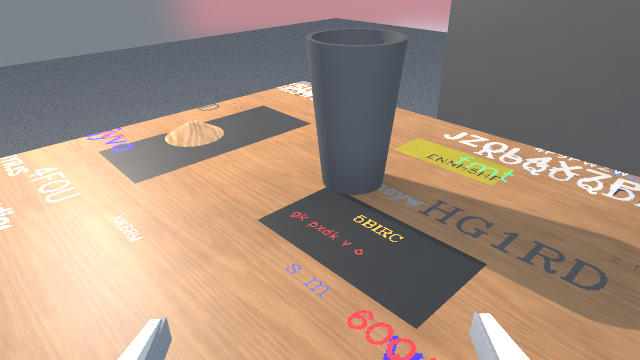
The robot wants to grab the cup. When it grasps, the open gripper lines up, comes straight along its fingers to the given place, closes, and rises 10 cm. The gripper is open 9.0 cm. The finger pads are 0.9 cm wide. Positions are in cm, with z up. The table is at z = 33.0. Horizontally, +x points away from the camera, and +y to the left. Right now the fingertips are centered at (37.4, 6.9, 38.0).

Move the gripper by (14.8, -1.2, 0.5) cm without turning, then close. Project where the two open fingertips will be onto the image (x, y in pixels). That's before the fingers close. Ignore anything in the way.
(265, 128) and (415, 126)

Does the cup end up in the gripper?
No.

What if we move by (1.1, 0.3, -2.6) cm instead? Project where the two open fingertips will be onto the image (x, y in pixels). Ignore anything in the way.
(183, 357) and (441, 353)

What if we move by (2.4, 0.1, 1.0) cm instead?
(183, 251) and (451, 246)
